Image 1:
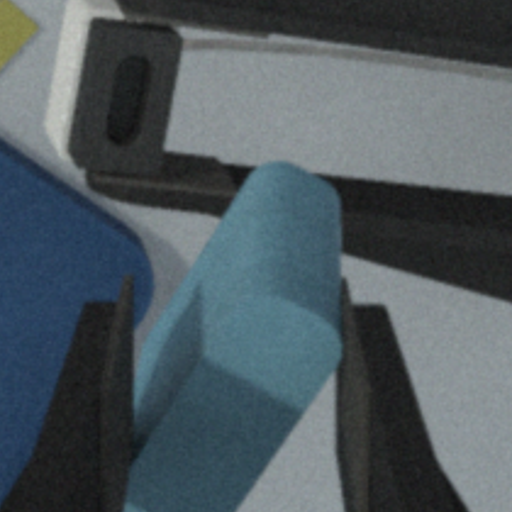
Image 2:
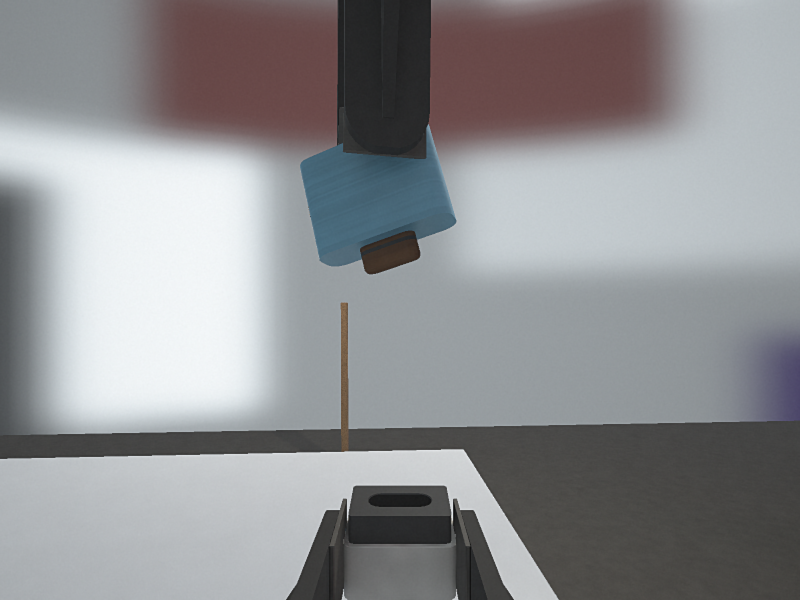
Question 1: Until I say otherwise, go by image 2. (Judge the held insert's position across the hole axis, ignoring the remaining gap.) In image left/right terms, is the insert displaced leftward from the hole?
Yes
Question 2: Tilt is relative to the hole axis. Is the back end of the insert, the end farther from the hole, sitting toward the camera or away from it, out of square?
Away from it
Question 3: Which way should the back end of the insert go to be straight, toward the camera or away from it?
Toward the camera, by 21°.
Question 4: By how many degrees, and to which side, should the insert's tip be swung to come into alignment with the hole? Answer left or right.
13 degrees, left
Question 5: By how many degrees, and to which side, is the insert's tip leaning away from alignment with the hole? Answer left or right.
13 degrees, right
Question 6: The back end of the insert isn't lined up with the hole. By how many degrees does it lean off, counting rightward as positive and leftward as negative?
-13°
